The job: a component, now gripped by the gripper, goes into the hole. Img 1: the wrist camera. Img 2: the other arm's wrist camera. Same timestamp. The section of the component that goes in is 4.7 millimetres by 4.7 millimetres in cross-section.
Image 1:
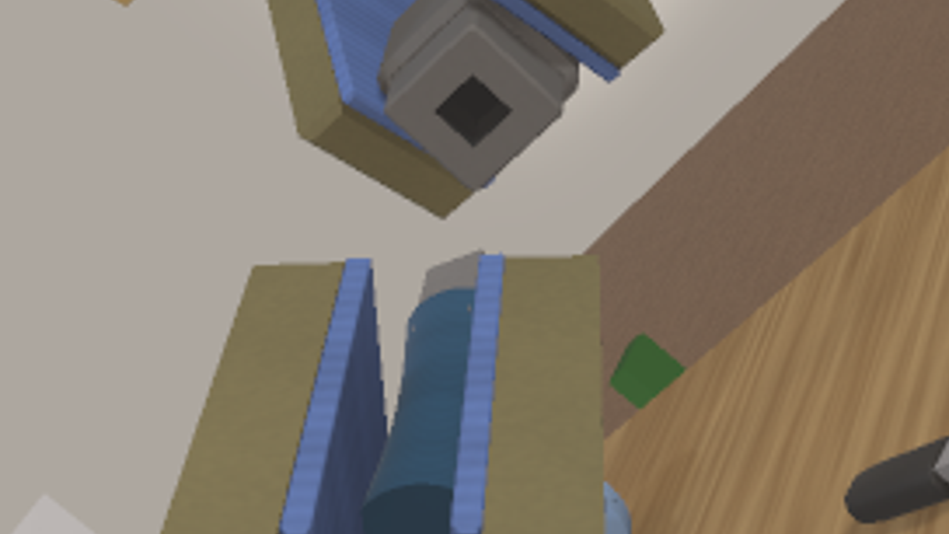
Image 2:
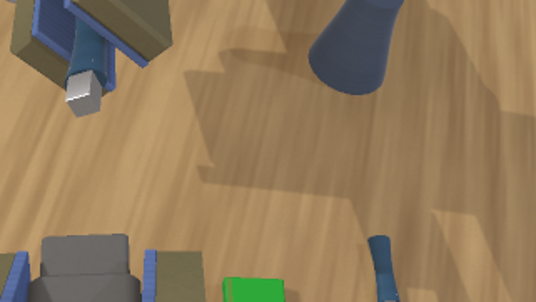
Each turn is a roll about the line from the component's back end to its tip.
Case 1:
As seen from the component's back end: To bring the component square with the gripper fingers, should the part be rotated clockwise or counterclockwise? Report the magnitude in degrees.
clockwise, 21.7°
